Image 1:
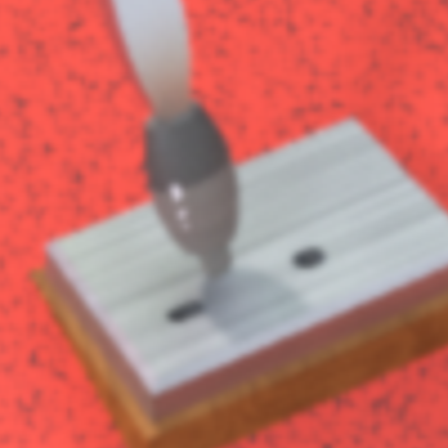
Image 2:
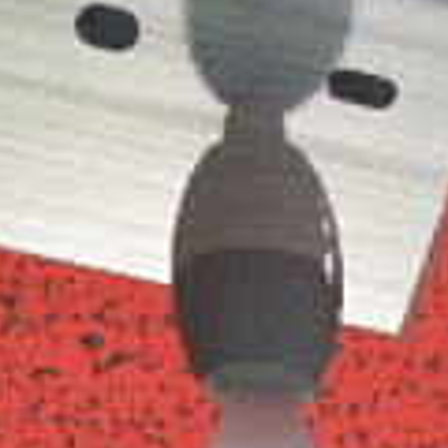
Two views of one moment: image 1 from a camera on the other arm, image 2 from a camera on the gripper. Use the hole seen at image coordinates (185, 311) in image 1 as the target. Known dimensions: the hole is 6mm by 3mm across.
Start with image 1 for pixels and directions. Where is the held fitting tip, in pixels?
(220,273)
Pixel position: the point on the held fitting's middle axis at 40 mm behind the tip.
(150,40)
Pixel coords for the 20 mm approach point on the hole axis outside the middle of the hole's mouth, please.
(190,220)
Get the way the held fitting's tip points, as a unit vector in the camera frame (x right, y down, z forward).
[0.34, 0.81, 0.48]
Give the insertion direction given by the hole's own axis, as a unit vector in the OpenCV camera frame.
[0.11, 0.64, 0.76]
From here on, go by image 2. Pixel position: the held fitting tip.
(254,107)
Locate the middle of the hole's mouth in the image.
(361,88)
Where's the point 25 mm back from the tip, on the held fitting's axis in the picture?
(258,354)
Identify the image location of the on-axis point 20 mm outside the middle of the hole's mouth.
(378,200)
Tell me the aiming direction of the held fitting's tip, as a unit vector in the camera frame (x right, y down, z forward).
[0.00, -0.83, 0.56]
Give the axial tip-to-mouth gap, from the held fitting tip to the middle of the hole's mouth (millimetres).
0.5 mm
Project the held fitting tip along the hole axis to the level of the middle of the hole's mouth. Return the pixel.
(254,105)
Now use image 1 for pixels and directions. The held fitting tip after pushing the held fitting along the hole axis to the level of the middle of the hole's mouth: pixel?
(220,275)
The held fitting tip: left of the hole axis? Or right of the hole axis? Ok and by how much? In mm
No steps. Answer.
right, 4.8 mm
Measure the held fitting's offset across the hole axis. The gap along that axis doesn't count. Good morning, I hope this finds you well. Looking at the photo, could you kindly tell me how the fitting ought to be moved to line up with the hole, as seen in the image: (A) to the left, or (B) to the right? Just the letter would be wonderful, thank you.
A
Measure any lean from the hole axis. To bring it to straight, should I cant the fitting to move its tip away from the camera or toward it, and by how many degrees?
Tip away from the camera, 16°
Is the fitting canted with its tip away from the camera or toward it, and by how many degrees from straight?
Tip toward the camera, 16°
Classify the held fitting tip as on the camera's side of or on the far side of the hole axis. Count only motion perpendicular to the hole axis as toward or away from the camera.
far side
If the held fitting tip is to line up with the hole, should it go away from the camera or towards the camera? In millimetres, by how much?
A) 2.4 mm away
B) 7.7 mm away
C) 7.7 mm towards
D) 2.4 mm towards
C
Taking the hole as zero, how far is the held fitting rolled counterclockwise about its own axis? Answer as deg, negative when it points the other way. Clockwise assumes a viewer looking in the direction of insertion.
6
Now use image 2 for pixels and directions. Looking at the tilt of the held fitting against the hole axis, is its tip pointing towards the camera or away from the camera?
towards
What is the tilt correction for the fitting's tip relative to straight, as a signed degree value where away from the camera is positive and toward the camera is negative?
+23°
